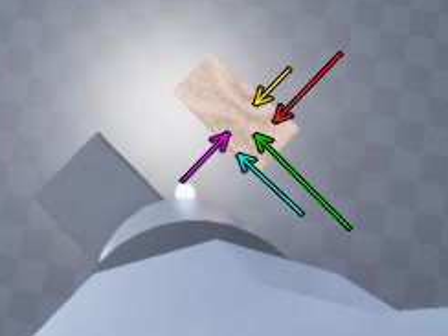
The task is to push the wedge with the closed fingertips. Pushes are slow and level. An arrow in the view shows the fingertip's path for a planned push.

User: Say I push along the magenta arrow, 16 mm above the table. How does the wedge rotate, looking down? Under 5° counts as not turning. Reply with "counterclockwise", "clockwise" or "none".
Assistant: none
